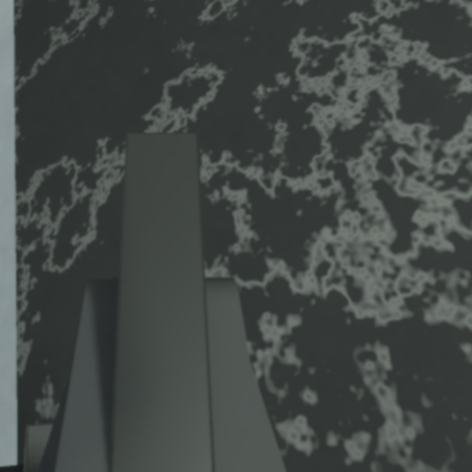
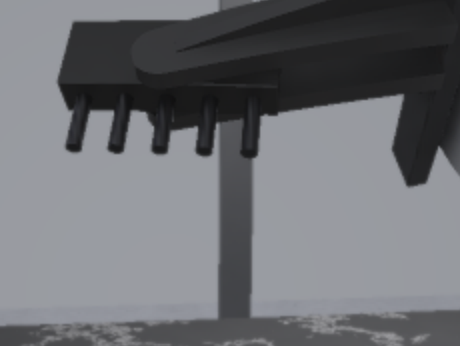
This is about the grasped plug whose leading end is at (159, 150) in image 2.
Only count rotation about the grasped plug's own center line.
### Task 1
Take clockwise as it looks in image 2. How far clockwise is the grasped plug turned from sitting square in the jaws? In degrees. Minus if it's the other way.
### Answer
0
